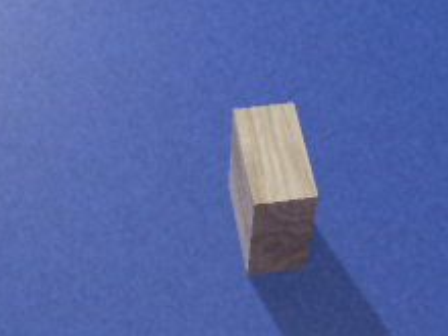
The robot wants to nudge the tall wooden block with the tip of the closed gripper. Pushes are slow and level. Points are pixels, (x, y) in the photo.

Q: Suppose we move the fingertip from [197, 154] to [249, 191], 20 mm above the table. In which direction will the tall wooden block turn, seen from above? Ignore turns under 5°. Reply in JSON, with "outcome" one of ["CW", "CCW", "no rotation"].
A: {"outcome": "CW"}
